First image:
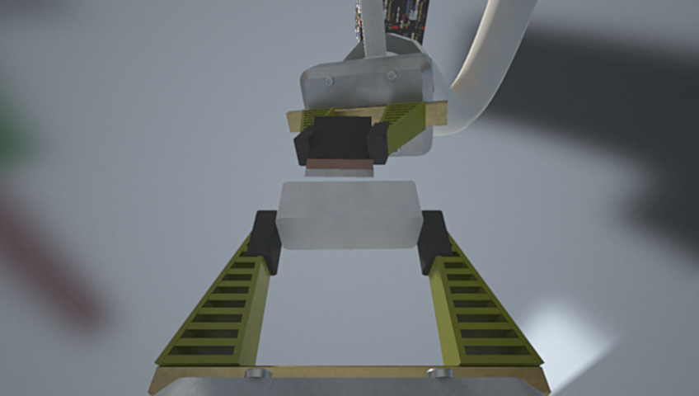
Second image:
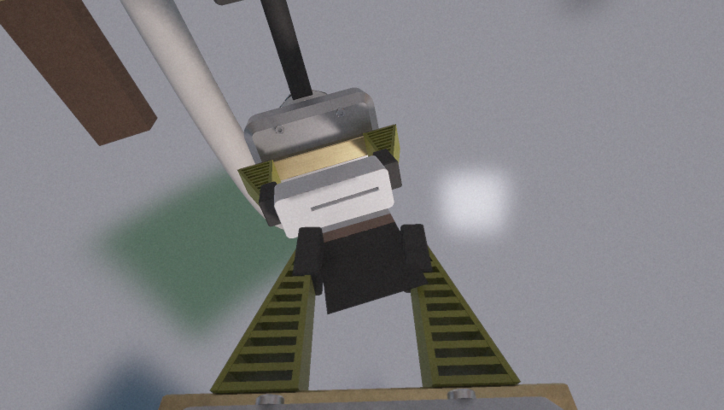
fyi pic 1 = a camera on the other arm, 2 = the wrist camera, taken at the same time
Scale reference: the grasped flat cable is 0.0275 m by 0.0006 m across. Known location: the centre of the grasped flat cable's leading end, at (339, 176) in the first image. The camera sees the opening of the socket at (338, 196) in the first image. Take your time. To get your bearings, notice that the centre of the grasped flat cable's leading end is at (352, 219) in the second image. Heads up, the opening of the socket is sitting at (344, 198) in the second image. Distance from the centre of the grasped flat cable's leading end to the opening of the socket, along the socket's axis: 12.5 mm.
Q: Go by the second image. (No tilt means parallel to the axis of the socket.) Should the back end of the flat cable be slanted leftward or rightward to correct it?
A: It should be slanted rightward.

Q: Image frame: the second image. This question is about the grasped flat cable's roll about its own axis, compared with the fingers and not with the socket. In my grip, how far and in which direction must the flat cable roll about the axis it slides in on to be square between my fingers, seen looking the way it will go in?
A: 11° clockwise

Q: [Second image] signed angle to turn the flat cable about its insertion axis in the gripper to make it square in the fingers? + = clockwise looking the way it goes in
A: +11°

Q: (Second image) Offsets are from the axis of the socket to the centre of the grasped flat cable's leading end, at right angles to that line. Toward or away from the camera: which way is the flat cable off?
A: Away from the camera

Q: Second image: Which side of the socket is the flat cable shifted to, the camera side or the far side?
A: The far side, 2.5 mm.

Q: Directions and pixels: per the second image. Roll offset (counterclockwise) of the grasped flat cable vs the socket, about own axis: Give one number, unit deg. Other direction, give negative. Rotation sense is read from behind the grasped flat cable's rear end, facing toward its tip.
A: 0

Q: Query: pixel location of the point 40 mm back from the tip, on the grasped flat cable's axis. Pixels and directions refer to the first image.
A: (343, 118)

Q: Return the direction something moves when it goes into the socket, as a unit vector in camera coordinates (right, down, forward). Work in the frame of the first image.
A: [0.01, 0.75, -0.66]

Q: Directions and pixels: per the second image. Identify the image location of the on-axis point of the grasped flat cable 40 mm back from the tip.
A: (376, 294)

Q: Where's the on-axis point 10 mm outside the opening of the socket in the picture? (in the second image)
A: (349, 210)

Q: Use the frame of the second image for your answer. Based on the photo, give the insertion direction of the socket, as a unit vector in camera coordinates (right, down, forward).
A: [-0.22, -0.45, 0.86]

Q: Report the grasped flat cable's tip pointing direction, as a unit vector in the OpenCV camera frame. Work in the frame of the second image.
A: [-0.19, -0.46, 0.87]

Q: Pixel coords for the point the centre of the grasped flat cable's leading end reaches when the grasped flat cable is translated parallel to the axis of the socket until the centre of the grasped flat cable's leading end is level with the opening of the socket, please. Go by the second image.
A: (346, 204)

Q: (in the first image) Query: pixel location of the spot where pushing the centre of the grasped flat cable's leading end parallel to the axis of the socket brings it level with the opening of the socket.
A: (338, 200)

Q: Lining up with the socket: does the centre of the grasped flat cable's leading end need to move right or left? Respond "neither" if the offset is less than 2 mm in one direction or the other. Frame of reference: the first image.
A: neither
